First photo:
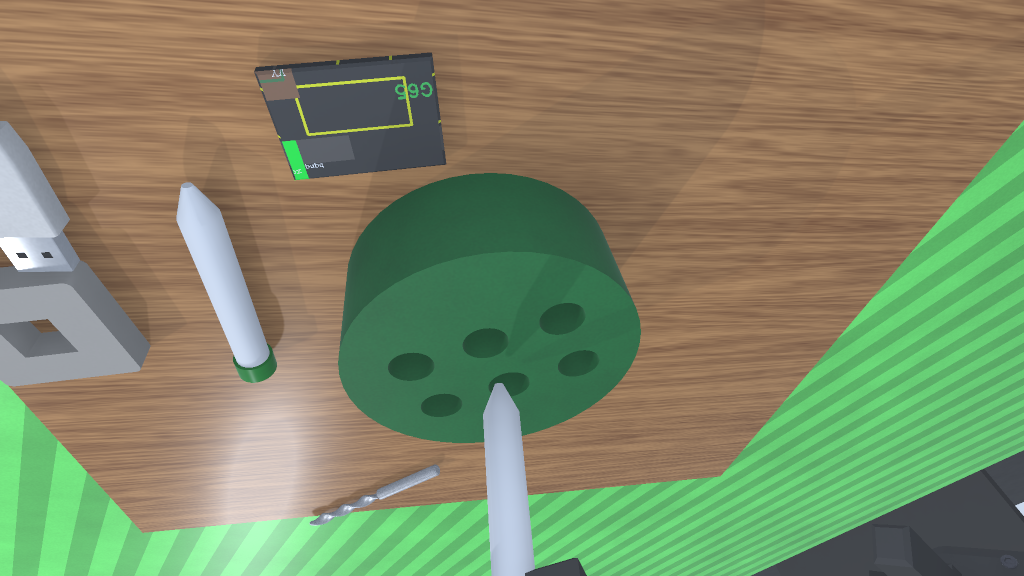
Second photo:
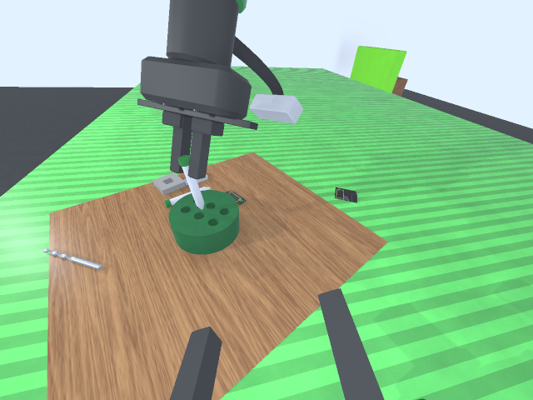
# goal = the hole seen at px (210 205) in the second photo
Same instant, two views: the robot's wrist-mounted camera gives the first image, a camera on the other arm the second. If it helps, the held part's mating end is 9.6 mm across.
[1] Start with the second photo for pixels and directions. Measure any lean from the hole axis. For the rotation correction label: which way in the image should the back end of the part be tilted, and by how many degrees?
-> Right, 7°

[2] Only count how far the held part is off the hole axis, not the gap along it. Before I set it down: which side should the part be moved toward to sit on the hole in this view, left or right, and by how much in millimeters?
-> Right, 11 millimeters

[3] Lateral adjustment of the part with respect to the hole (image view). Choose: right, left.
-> Right

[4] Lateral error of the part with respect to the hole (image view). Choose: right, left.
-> Left

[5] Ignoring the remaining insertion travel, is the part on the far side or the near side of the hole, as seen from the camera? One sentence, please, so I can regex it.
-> It is on the near side.

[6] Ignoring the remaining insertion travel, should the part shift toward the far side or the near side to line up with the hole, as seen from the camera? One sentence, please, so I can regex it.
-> It should shift toward the far side.

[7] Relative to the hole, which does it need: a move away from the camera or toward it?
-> away
